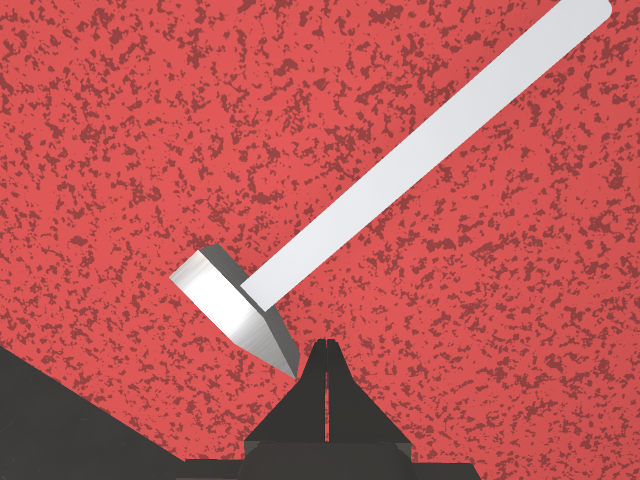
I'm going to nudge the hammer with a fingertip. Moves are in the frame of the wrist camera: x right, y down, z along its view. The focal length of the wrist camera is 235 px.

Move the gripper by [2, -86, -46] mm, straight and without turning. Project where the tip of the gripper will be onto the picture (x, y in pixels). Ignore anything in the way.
[333, 196]

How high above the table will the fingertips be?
41 mm

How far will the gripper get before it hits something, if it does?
All the way

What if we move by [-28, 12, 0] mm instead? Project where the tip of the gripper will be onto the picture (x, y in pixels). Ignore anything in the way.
[281, 363]
